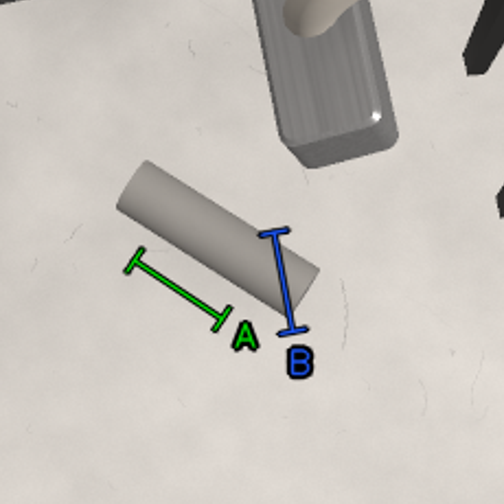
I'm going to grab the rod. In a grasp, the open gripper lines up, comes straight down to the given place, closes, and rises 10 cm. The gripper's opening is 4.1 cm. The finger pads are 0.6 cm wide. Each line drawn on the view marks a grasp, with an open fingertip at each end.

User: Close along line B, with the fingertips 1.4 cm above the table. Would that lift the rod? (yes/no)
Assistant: no
